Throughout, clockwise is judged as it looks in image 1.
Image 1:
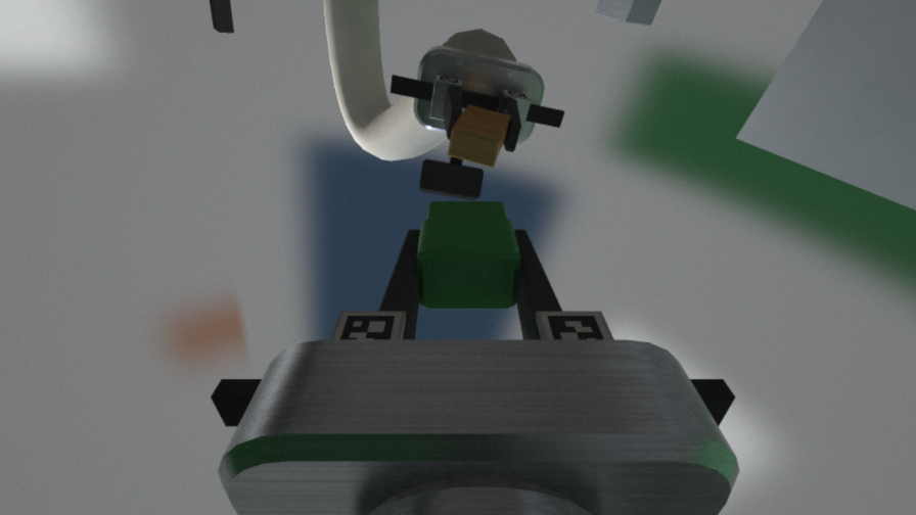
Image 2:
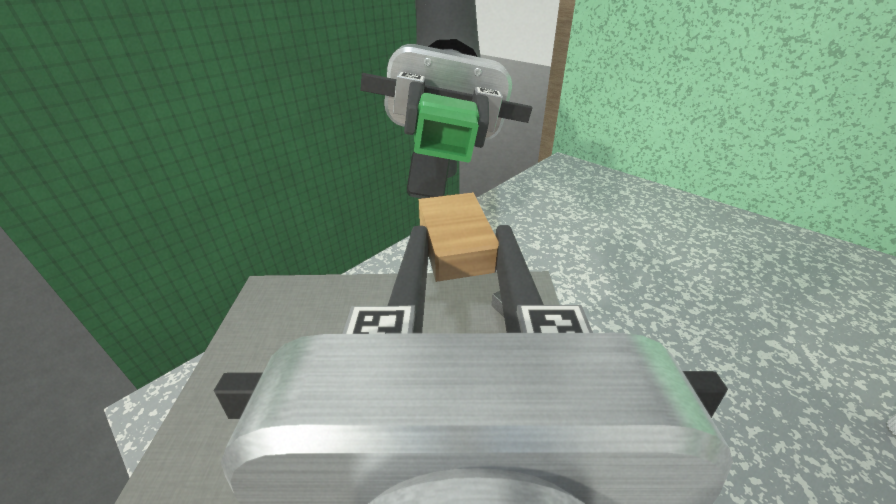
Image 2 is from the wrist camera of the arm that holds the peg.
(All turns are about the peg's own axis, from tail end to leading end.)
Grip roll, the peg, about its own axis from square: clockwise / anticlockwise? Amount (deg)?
anticlockwise, 1°
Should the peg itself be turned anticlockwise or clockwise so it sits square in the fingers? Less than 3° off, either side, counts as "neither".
neither
